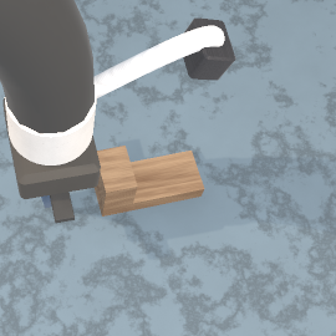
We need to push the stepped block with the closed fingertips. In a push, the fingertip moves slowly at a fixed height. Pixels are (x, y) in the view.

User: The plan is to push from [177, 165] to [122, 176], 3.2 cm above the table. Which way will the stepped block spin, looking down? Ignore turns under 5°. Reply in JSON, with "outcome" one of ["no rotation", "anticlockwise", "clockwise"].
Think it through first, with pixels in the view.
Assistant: In the view, it goes mostly left.
The center of mass is at [134, 181]. Projected to the push's height, it's at [137, 173].
The push's line passes through the center of mass.
Pushing left, through the center of mass, slides it with almost no turn.
Answer: {"outcome": "no rotation"}
